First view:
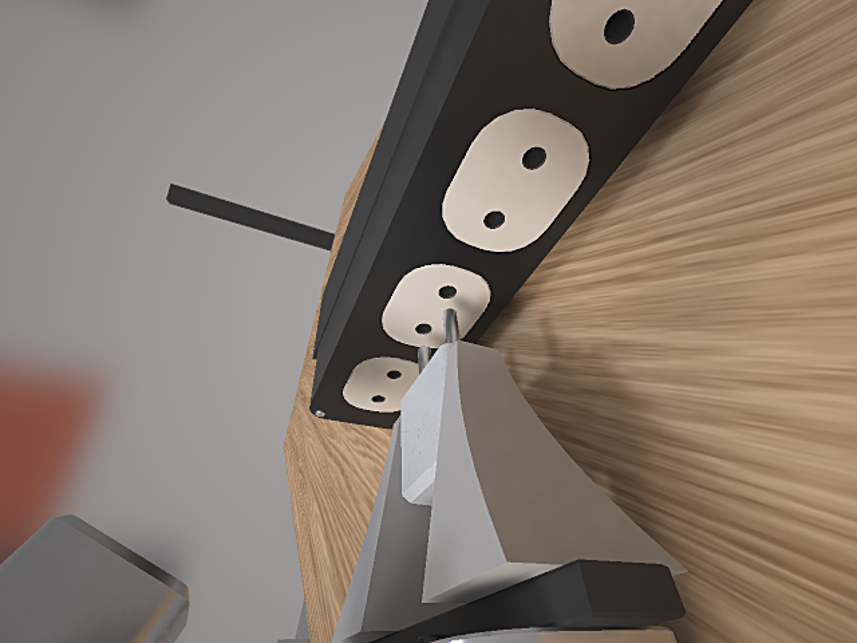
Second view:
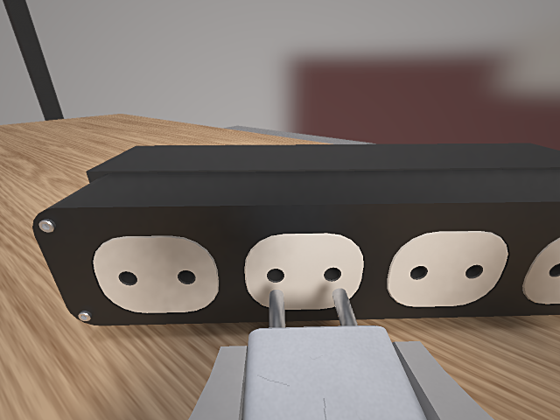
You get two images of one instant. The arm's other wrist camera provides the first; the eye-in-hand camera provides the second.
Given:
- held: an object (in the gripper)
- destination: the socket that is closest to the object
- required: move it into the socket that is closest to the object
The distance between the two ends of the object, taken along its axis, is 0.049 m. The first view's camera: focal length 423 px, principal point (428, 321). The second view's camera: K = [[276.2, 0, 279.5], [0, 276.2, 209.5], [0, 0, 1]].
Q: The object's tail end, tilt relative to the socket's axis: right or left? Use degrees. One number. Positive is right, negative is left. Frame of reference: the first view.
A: 0
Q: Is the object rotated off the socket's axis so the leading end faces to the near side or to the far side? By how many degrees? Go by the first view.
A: 0 degrees
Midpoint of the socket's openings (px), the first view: (435, 311)
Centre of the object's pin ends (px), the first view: (436, 331)
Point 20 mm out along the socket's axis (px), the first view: (439, 359)
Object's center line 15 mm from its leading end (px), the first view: (439, 369)
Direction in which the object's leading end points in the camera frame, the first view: [-0.06, -0.74, 0.67]
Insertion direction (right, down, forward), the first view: [-0.06, -0.74, 0.67]
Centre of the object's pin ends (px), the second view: (307, 293)
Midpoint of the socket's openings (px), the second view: (304, 275)
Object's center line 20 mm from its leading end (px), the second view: (317, 352)
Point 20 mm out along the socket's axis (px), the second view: (312, 323)
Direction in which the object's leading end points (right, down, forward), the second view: [-0.03, -0.43, 0.90]
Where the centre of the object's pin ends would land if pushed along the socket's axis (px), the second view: (304, 274)
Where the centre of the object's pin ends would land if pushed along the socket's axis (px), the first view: (434, 311)
